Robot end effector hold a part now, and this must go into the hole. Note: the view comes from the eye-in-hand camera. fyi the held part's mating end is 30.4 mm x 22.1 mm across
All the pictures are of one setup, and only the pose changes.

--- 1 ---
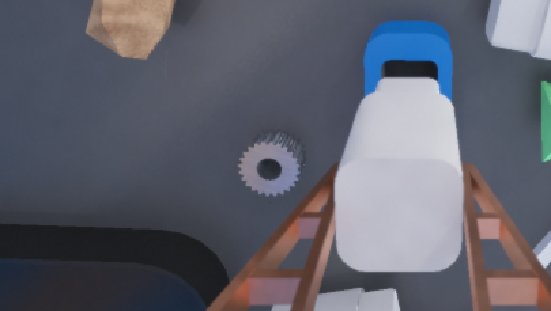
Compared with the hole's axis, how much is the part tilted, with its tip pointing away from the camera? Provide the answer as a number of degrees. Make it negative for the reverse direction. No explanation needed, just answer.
0

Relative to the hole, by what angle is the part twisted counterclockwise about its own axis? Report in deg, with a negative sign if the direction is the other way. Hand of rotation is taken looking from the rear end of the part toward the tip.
0

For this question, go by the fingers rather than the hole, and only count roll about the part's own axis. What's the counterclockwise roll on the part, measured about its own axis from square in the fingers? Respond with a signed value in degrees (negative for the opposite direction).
0

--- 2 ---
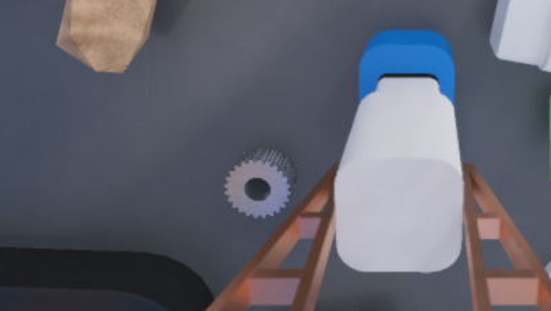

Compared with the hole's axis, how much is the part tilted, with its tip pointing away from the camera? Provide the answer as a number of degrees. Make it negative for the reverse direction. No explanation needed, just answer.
0

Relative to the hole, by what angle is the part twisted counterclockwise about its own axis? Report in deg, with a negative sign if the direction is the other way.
0

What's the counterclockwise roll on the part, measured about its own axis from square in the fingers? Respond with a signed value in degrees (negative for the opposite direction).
0

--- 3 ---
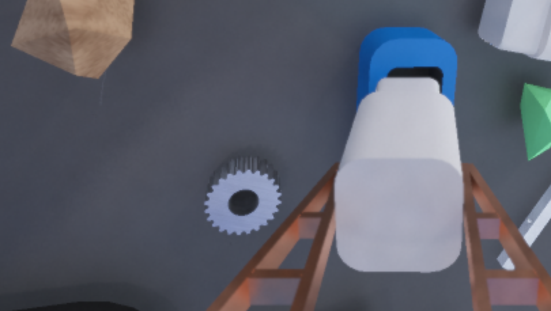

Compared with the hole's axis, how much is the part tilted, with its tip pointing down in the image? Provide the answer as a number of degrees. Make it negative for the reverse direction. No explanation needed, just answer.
-1

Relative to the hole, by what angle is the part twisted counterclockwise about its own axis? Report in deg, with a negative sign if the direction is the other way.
4

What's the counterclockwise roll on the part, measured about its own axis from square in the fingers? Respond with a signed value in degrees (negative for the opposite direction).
0

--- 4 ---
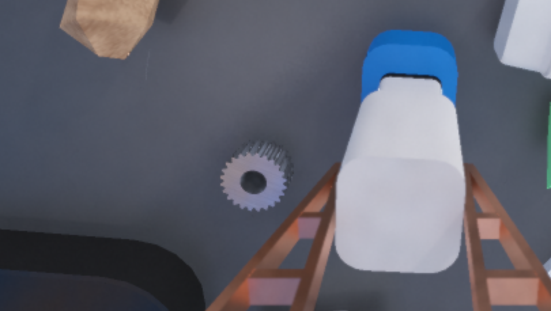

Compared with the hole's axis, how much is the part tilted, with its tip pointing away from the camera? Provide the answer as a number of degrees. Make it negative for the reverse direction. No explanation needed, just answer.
0

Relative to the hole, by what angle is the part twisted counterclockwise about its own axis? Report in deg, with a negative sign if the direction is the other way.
0

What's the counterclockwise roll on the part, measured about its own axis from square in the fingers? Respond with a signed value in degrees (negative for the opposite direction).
-3
